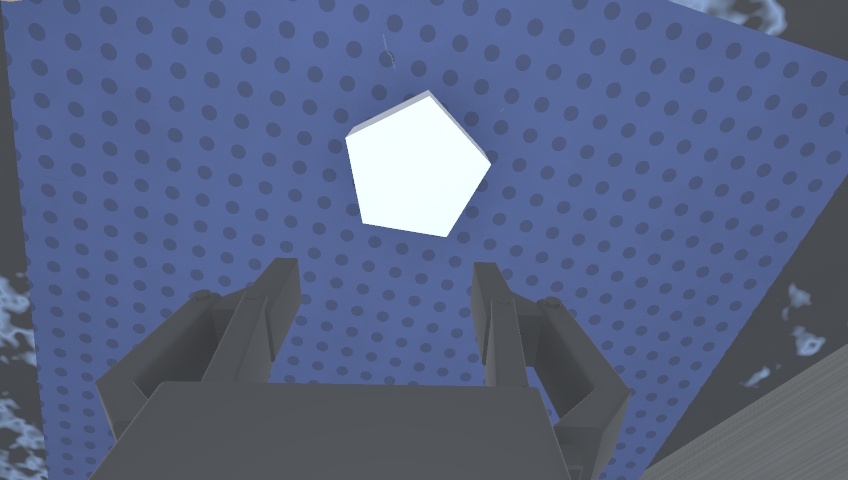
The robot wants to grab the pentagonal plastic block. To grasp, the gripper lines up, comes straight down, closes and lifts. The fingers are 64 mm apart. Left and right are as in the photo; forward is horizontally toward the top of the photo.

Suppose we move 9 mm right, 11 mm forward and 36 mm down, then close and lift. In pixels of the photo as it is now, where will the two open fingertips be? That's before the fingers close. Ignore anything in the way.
(337, 217) and (484, 220)

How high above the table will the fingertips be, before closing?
28 mm

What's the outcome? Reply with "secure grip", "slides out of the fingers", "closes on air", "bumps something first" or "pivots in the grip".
closes on air
